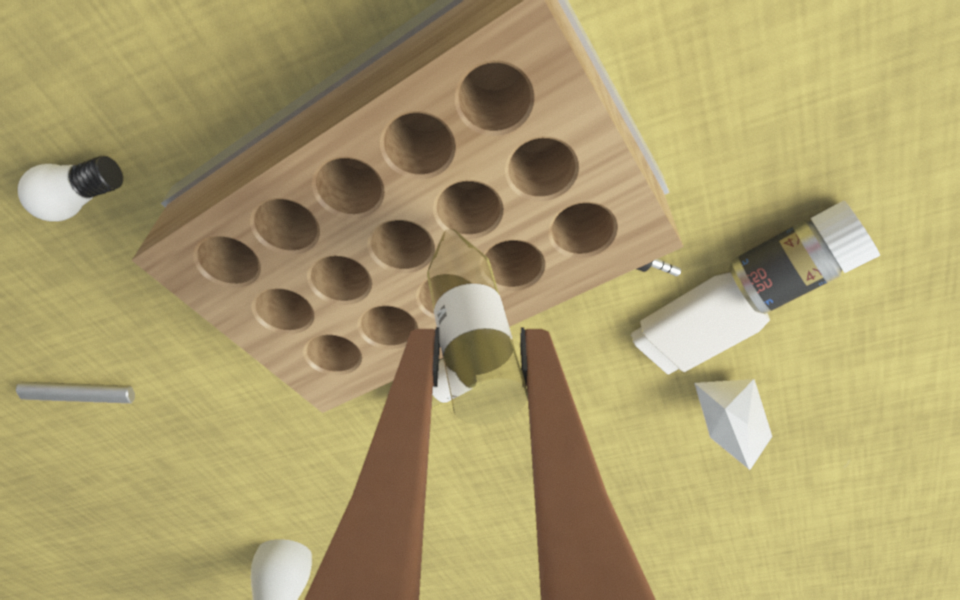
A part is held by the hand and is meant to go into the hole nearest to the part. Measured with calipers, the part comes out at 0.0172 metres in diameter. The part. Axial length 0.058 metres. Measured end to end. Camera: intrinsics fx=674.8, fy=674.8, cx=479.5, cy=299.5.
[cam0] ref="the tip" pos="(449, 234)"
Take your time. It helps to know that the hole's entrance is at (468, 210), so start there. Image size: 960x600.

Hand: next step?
Swing the part's rear end 11.4° left and 4.0° to the near side, pivoting on its tip. Move the part 5 mm right and 3 mm to the near side. Then guide it straight in.
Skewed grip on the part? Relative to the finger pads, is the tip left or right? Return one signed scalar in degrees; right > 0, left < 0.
-10.7
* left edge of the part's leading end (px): (442, 235)
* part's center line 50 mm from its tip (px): (483, 372)
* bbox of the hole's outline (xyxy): [436, 182, 500, 236]
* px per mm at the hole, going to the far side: 2.9
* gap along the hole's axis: 8 mm
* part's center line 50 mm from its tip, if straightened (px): (440, 363)
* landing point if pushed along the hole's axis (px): (451, 218)
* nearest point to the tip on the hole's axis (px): (467, 226)
